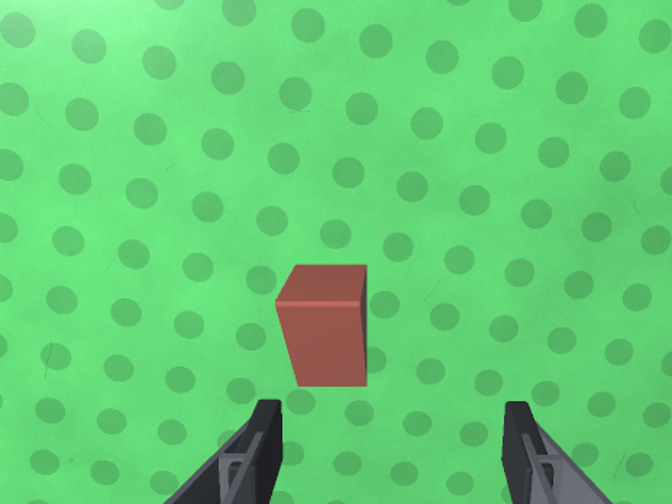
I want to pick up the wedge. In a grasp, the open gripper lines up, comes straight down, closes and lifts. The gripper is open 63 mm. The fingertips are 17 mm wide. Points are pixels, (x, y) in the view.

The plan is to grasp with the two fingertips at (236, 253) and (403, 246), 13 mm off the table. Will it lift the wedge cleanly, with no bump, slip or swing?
No
